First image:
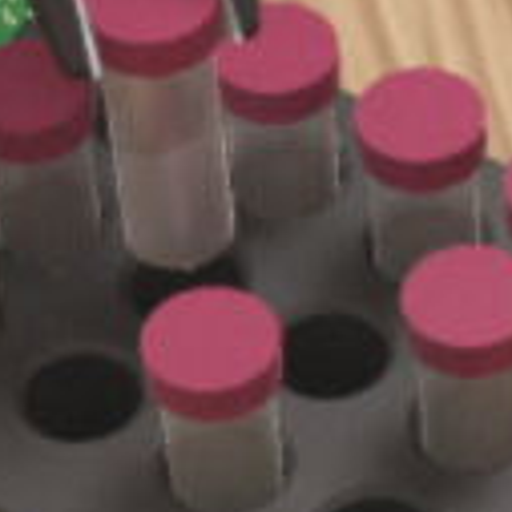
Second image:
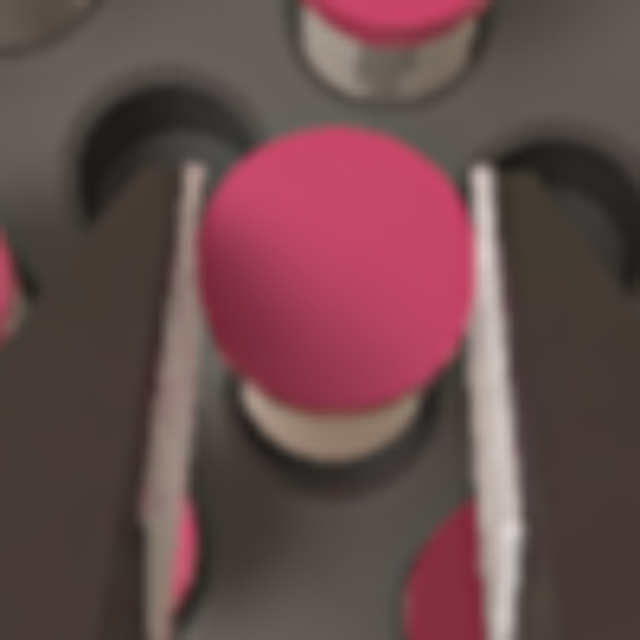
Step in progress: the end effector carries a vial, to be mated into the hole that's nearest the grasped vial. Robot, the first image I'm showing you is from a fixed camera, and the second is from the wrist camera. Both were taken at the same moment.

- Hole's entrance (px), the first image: [185, 280]
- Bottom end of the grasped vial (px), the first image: [180, 232]
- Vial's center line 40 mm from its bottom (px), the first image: [154, 33]
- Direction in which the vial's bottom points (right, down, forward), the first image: [-0.01, 0.62, 0.79]
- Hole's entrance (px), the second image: [332, 390]
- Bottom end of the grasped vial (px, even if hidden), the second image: [332, 367]
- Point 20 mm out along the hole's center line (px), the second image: [332, 358]
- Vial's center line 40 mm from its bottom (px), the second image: [335, 286]
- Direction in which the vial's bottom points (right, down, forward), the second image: [0.05, 0.21, 0.98]
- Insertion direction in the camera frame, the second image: [0.05, 0.21, 0.98]
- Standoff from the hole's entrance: 11 mm
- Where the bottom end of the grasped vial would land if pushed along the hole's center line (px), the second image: [332, 384]
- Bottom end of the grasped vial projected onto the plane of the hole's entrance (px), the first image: [186, 282]
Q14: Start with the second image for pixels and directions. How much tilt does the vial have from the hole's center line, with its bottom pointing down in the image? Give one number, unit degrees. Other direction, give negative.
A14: 0
